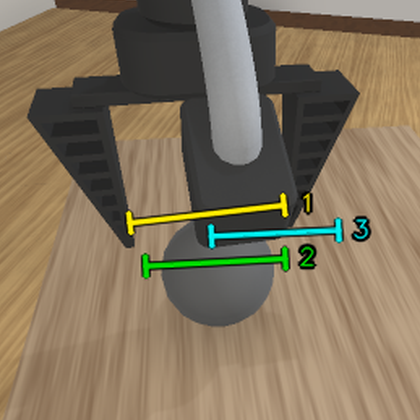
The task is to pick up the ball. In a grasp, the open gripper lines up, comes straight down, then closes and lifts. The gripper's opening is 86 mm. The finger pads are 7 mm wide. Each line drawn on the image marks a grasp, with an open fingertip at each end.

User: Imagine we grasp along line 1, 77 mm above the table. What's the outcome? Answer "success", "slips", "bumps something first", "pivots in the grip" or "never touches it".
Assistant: never touches it
